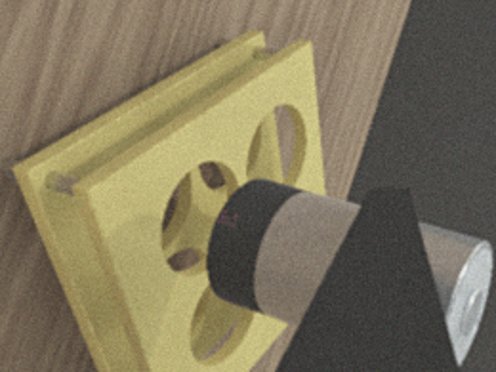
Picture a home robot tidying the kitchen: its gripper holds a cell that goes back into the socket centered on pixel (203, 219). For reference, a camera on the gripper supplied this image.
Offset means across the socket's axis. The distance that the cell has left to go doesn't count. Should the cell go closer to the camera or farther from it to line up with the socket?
Farther
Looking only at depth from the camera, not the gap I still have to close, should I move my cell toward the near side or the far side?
Toward the far side.
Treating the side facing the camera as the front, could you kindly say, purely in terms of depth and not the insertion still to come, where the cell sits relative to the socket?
In front of it
